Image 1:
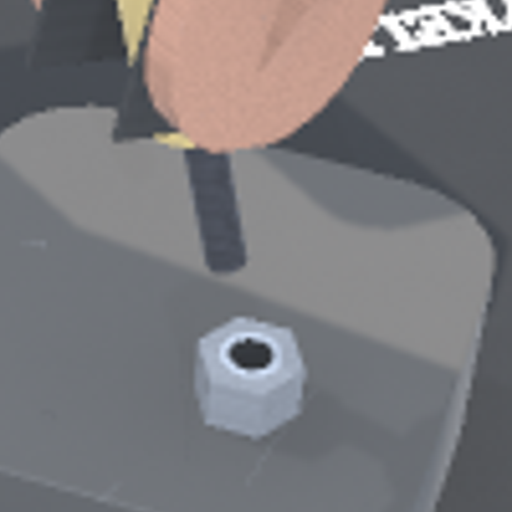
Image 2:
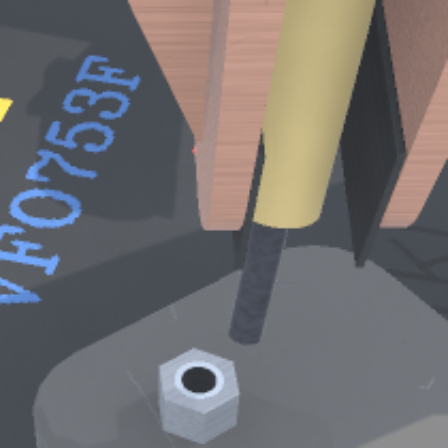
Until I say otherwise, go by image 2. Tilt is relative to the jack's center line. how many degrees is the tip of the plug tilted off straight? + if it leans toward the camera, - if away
+10°

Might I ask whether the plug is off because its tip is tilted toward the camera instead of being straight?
Yes

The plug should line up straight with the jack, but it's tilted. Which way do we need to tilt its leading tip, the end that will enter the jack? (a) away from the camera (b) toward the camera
a

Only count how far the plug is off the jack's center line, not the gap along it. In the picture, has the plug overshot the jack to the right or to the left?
It has overshot to the right.

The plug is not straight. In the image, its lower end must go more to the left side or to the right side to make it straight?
right
